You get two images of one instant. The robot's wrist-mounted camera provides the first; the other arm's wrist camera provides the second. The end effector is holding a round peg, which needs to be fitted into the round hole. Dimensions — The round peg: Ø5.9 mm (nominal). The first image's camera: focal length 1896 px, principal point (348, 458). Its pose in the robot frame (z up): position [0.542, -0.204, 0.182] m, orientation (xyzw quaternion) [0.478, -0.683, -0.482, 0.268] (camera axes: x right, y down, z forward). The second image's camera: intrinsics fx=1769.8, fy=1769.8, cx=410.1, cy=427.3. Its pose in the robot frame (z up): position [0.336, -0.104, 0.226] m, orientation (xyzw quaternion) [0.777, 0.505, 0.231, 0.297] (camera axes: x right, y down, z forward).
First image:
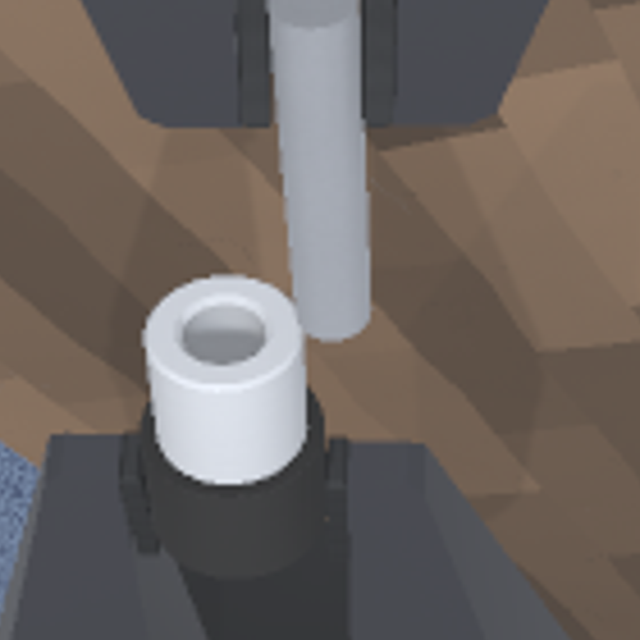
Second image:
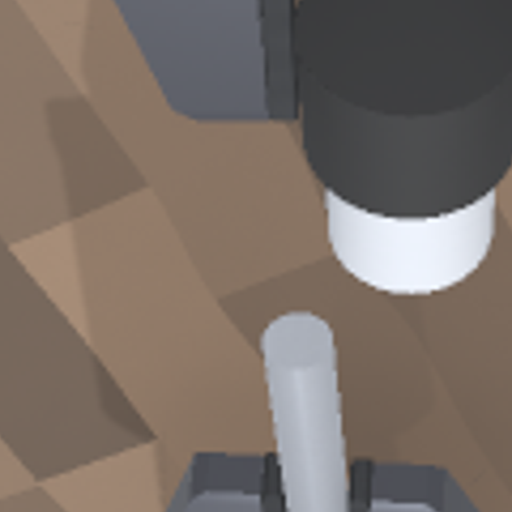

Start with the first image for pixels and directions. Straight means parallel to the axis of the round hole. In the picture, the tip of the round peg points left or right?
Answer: right
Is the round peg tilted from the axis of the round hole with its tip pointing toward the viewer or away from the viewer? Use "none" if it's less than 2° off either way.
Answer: away
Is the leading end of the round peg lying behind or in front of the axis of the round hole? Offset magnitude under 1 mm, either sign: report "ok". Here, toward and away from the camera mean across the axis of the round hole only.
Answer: in front
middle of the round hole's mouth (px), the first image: (223, 329)
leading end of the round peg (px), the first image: (333, 310)
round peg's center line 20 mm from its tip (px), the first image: (321, 127)
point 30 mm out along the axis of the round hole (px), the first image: (198, 36)
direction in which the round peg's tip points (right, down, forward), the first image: [0.03, 0.57, 0.82]
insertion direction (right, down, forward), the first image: [0.01, 0.64, 0.77]
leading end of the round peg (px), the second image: (297, 340)
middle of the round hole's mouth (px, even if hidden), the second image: (410, 227)
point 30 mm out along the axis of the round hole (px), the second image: (410, 411)
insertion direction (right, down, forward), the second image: [0.00, -0.49, -0.87]
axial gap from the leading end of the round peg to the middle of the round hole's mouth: 8.3 mm
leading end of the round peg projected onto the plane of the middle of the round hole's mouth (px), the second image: (291, 285)
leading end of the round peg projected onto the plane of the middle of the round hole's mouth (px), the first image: (334, 382)
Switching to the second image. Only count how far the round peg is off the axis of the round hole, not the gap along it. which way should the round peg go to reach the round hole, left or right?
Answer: right
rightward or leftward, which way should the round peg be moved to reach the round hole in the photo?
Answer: rightward
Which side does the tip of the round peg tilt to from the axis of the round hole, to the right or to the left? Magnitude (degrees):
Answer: left, 1°
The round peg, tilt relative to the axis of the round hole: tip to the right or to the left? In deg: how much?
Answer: left, 1°
